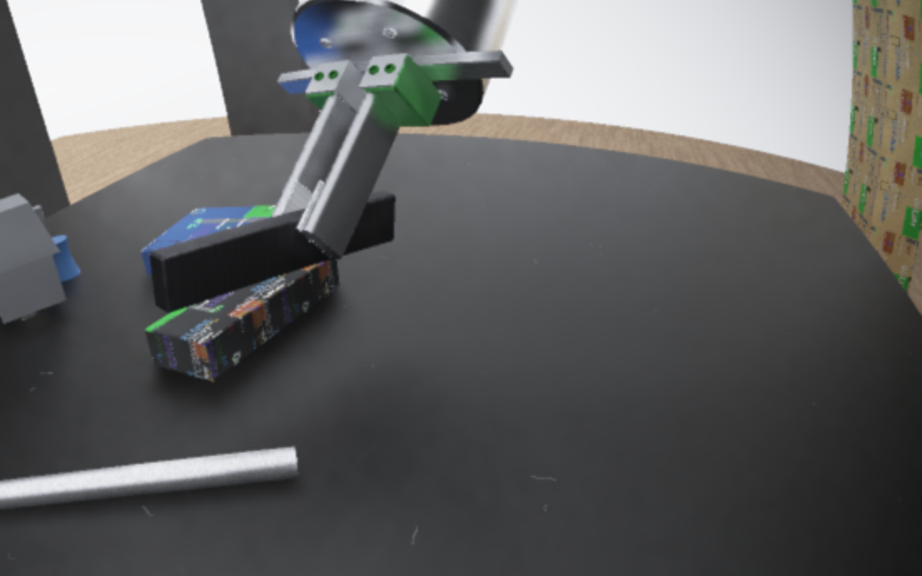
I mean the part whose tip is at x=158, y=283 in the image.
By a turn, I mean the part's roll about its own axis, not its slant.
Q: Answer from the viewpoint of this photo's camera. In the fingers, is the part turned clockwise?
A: Yes
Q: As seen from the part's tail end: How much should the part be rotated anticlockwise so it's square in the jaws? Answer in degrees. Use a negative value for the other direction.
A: -11
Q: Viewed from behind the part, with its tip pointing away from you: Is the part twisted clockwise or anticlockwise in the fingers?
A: Anticlockwise
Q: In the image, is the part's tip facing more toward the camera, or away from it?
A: Toward
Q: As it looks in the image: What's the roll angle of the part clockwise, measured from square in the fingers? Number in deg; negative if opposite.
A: +11
